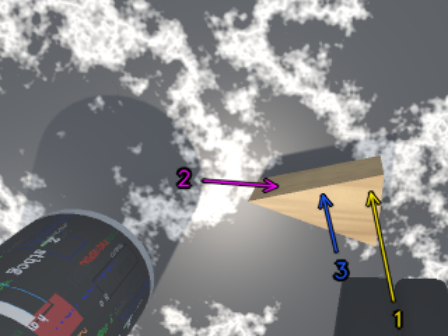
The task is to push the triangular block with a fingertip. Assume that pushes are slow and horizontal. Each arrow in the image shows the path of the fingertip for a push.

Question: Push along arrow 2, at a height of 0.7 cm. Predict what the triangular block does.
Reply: It slides along with almost no turn.

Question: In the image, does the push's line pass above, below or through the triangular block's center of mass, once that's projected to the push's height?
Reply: Through it

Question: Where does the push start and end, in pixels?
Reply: From (203, 180) to (276, 186)
